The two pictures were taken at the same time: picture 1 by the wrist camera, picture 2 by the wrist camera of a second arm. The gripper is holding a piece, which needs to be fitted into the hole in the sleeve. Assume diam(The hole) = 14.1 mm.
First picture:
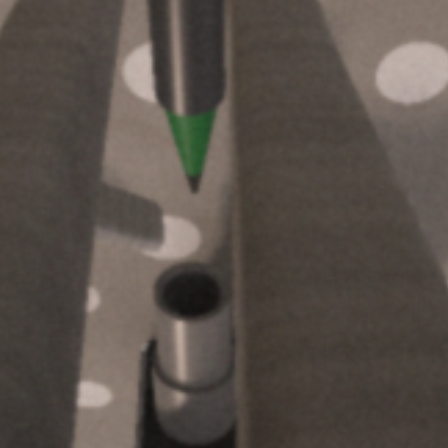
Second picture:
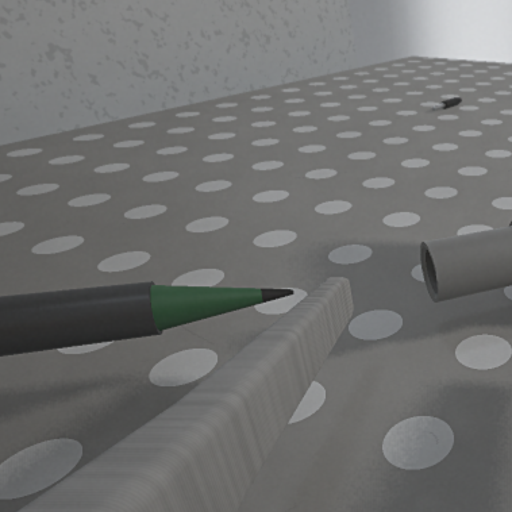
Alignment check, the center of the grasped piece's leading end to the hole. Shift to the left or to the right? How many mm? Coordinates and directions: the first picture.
Left, 1.2 mm

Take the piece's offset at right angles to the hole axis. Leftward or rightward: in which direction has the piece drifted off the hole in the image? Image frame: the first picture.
Rightward

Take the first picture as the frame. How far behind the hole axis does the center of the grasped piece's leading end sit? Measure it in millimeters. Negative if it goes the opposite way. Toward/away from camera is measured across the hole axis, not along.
-1.9

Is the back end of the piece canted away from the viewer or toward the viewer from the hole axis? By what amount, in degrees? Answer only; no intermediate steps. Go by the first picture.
Toward, 6°

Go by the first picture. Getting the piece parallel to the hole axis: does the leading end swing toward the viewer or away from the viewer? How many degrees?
Toward, 6°

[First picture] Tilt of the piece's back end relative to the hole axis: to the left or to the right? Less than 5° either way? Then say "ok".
ok
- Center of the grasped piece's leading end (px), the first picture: (194, 191)
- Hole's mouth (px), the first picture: (192, 291)
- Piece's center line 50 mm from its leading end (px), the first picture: (186, 14)
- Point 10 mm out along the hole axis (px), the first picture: (191, 265)
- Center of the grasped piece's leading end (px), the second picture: (293, 291)
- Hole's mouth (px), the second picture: (429, 272)
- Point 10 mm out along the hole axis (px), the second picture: (396, 279)
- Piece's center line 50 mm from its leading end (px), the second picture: (60, 319)
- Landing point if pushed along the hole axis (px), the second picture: (427, 265)
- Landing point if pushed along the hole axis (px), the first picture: (197, 297)
